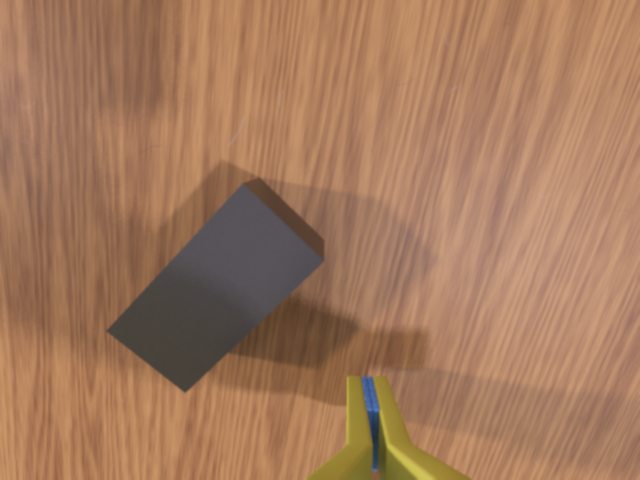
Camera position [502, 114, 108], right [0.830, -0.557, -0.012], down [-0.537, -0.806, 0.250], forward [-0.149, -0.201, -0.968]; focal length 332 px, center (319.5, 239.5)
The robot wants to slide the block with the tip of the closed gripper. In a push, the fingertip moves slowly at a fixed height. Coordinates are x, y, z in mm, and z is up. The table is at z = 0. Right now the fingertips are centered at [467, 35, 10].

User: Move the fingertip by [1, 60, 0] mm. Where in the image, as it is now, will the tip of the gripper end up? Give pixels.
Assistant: [268, 268]

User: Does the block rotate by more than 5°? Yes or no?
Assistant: Yes

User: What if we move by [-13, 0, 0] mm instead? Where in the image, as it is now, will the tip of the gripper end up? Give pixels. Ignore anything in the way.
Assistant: [335, 421]

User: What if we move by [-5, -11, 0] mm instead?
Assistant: [371, 433]

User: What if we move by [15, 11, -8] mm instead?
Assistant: [383, 349]

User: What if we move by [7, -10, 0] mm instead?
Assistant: [397, 414]
